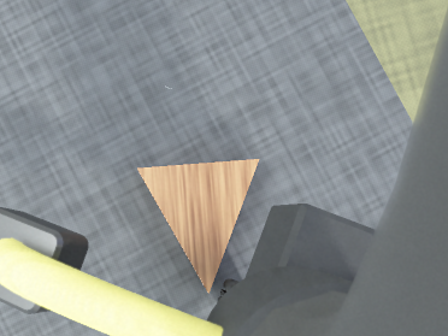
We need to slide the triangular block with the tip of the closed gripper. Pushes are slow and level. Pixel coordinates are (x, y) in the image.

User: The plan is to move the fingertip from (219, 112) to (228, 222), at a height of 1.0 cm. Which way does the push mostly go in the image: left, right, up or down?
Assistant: down

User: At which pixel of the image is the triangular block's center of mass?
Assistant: (200, 207)

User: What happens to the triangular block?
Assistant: It slides, and turns clockwise by about 50° (seen from above).
